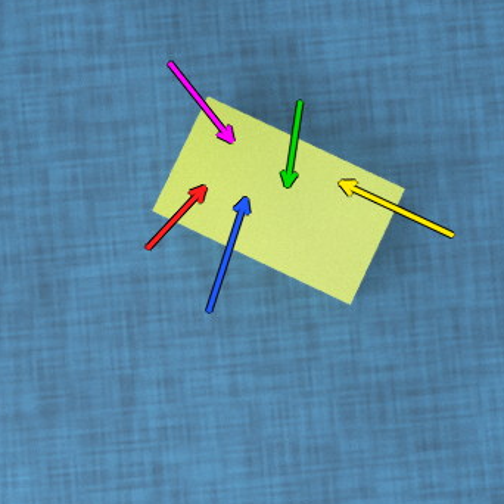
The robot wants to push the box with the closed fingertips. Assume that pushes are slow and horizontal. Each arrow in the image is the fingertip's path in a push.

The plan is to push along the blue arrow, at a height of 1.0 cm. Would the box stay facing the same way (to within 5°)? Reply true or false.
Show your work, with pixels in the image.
The push goes from [208, 310] to [245, 199].
In the image, it goes mostly up.
The center of mass is at [282, 203].
The push's line passes left of the center of mass.
Pushing up, left of the center of mass, turns it clockwise.
Answer: false
